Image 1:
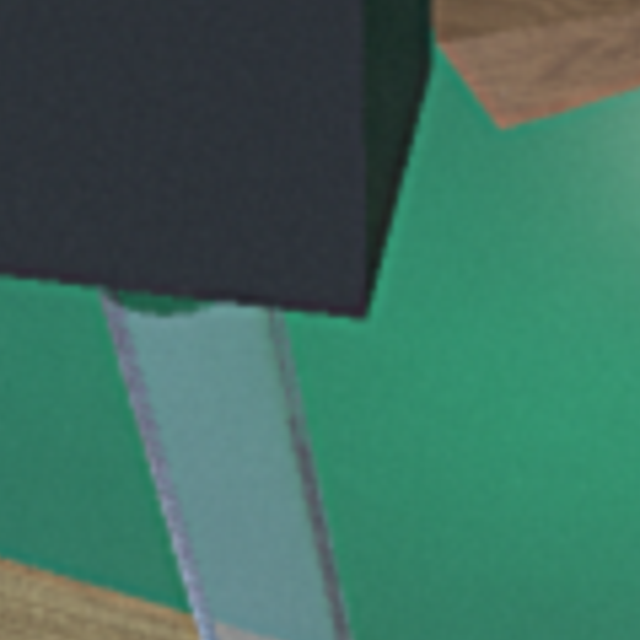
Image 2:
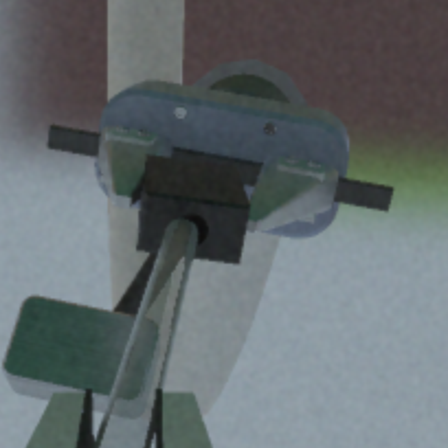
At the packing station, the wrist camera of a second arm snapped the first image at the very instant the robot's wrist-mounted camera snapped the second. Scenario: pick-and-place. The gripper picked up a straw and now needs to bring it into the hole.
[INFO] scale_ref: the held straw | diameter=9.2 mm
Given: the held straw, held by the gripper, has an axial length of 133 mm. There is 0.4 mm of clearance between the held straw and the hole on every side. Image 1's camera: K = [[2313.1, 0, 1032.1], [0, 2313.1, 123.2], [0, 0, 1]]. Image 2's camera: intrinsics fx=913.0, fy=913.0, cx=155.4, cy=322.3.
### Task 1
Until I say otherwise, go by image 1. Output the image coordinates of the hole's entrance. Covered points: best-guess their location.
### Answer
(112, 171)
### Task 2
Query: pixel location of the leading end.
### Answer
(180, 252)
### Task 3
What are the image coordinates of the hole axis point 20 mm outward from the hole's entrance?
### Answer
(142, 398)
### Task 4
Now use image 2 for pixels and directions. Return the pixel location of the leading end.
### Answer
(181, 234)
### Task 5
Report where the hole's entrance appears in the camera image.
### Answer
(191, 230)
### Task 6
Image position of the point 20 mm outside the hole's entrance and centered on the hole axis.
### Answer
(194, 251)
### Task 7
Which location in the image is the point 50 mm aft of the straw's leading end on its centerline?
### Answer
(164, 297)
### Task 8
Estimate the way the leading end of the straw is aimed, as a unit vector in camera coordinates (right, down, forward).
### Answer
[0.11, -0.38, 0.92]
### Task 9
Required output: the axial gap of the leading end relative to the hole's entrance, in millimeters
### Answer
6.5 mm
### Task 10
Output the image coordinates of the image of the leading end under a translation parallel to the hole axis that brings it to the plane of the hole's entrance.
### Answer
(181, 228)
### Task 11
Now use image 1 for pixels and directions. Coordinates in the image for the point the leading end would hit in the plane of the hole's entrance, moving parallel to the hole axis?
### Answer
(172, 174)
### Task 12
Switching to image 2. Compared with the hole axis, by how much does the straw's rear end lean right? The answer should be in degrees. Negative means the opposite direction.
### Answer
-6
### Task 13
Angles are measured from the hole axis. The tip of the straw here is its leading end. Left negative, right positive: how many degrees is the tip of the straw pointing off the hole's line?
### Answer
6°
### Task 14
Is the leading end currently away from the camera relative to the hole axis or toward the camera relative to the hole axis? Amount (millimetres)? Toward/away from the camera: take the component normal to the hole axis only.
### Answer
Toward, 1.1 mm
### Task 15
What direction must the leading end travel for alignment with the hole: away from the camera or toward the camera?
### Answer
Away
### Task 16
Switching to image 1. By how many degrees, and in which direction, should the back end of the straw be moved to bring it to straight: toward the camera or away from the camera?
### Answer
3°, away from the camera
